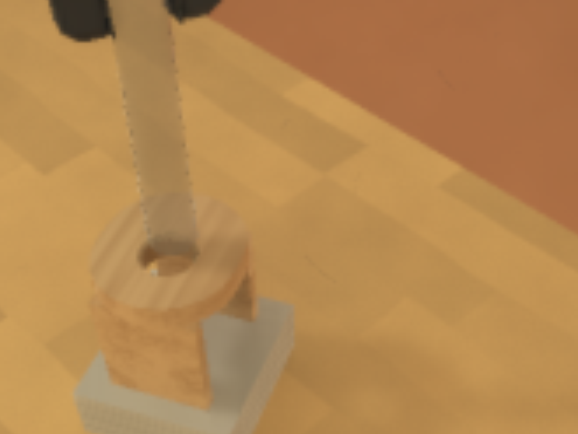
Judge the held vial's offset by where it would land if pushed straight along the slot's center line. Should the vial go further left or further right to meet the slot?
left
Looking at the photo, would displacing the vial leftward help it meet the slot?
Yes
